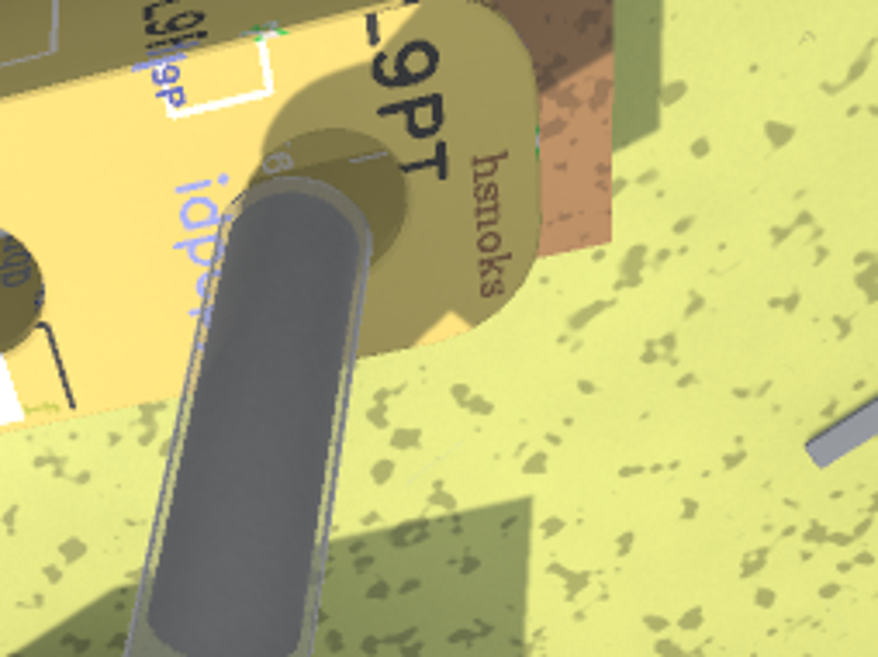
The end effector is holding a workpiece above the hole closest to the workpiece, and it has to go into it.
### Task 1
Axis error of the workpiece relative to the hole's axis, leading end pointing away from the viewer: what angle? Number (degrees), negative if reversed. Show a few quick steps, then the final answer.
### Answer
Leading end at [295, 232]
30 mm back along its center line: [245, 505]
If it were straight, that would be at [334, 437]
The difference has a component of 58.8 px away from the viewer
At about 10.48 px/mm, that's 58.8 / 10.48 = 5.6 mm
Its tail end leans asin(5.6 / 30) = 11° that way, so its leading end points toward the viewer
Answer: -11
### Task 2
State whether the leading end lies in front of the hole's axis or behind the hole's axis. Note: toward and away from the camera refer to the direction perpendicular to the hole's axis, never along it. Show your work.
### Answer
Leading end at [295, 232], hole at [324, 214]
Gap along the axis ≈ 9.3 mm
Pushed straight in, it lands at [286, 182]
Its miss has a component of 40.7 px toward the viewer
Scale that way ≈ 9.88 px/mm
Offset = 40.7 / 9.88 = 4.1 mm
Answer: in front
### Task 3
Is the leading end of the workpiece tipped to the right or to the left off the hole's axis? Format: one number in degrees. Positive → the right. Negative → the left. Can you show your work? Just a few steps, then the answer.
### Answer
Leading end at [295, 232]
30 mm back along its center line: [245, 505]
If it were straight, that would be at [334, 437]
The difference has a component of 104.2 px to the left
At about 13.34 px/mm, that's 104.2 / 13.34 = 7.8 mm
Its tail end leans asin(7.8 / 30) = 15° that way, so its leading end points to the right
Answer: 15
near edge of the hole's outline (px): [309, 137]
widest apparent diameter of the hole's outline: 170 px
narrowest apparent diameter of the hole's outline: 148 px
